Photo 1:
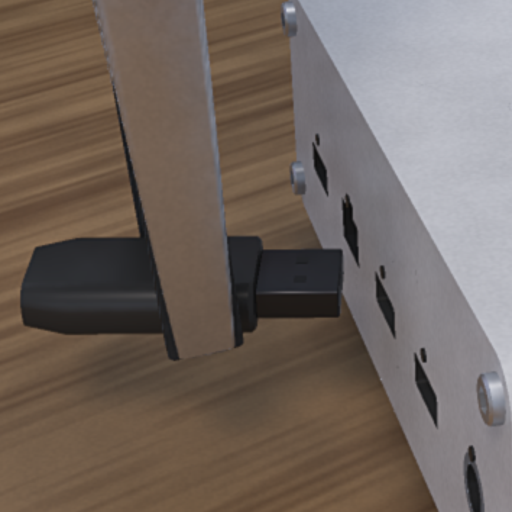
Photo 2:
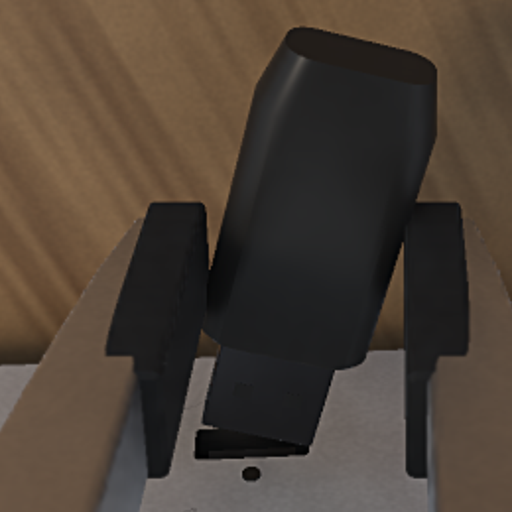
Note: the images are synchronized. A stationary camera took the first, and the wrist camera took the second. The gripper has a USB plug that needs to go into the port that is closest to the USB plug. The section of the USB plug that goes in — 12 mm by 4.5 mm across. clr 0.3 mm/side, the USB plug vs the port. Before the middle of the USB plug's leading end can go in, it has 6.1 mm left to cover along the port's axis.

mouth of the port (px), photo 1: (385, 304)
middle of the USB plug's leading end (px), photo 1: (341, 282)
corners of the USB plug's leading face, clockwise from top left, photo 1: (342, 247), (344, 274), (339, 318), (338, 291)
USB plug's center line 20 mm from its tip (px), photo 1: (203, 284)
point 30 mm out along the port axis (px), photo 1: (179, 334)
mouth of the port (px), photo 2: (251, 442)
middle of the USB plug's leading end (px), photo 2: (257, 423)
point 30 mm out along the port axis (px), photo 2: (239, 214)
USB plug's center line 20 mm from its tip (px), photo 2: (300, 273)
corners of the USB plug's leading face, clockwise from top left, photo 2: (205, 398), (313, 421), (311, 448), (200, 425)
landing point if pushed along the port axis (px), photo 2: (260, 466)
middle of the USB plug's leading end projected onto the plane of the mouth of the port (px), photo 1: (382, 276)

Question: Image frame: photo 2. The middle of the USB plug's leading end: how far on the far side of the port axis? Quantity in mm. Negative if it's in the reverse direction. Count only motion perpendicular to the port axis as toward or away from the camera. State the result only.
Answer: -4

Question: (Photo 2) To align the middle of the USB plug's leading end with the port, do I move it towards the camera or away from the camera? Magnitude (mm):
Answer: 4 mm away

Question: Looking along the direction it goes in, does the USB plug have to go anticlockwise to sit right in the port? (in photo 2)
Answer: Yes

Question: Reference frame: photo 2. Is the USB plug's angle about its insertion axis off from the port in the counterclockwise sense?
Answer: No.

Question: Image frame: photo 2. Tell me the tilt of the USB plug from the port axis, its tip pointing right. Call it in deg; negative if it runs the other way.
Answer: -14.6
